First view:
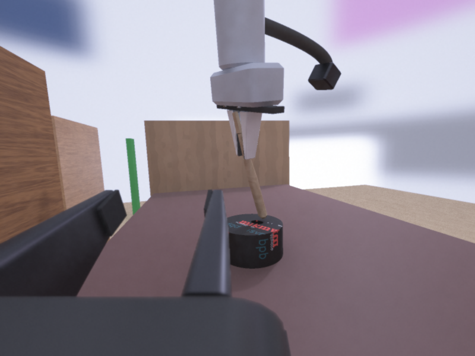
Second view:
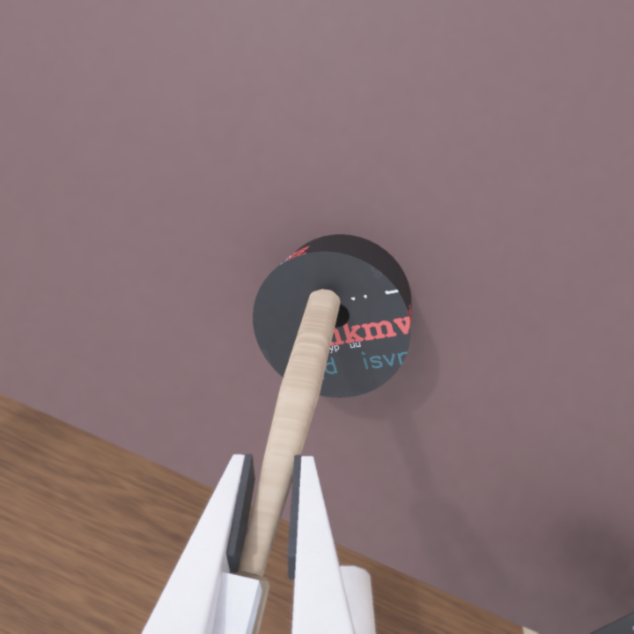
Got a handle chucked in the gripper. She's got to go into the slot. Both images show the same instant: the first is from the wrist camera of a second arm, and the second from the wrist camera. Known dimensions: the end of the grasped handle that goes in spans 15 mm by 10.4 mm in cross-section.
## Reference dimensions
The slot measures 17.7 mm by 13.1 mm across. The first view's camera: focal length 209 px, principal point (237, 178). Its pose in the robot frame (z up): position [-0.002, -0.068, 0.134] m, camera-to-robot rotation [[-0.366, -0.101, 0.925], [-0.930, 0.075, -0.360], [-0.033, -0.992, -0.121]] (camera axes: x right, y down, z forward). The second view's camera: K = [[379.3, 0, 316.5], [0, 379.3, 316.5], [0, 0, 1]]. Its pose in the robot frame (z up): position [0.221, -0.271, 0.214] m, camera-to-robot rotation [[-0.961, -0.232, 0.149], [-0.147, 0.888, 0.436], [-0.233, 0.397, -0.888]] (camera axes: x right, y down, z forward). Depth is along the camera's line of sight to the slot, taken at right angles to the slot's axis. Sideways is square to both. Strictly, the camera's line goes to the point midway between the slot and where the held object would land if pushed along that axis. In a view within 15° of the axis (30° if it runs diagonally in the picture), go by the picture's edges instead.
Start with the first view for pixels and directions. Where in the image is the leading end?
(263, 217)
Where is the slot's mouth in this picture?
(257, 222)
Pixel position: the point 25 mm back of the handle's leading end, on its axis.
(258, 201)
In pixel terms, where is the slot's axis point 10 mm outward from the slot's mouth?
(256, 214)
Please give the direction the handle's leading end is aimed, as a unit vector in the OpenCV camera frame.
[0.28, 0.91, 0.30]
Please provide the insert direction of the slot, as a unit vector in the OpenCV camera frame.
[0.03, 0.99, 0.12]
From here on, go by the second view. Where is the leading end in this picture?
(326, 294)
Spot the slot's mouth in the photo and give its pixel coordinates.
(332, 316)
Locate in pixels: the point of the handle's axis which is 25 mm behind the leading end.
(316, 329)
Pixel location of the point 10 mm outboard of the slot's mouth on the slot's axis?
(328, 324)
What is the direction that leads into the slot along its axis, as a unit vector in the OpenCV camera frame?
[0.23, -0.40, 0.89]
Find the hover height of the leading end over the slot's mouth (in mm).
3.6
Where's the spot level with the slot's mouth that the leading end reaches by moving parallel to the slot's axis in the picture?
(327, 292)
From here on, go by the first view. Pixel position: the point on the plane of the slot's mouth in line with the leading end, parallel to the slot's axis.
(263, 219)
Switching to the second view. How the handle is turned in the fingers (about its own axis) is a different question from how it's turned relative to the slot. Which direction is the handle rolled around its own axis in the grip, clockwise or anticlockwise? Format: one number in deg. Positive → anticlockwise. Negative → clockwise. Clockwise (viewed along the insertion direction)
1
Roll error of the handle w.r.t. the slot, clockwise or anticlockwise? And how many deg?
21° clockwise
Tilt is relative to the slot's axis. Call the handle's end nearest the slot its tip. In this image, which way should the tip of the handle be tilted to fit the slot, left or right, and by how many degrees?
Right, 10 degrees
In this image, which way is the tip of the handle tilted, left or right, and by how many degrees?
Left, 10 degrees
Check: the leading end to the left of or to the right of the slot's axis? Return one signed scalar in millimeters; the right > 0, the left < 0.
-7.9
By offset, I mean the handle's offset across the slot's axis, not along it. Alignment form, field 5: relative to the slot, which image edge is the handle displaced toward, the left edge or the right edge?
Left edge
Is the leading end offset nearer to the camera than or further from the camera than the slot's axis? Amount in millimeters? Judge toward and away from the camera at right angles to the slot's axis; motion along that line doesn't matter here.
10.2 mm nearer
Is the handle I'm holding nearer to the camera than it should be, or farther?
It's nearer than it should be.
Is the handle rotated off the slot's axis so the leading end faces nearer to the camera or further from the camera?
nearer
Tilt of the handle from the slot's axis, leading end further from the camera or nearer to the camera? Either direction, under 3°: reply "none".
nearer
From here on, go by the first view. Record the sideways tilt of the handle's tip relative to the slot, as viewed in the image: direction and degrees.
Right, 13°
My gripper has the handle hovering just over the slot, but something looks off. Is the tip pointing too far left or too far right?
Too far right.
